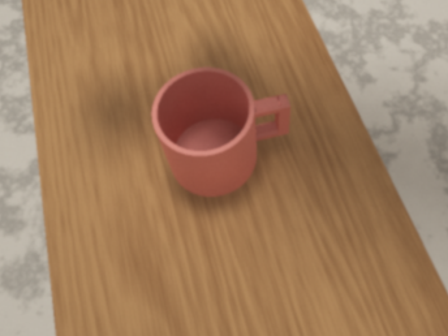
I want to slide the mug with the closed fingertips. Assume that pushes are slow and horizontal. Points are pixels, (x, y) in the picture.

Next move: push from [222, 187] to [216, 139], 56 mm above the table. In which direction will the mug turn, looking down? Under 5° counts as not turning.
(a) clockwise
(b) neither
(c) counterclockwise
b
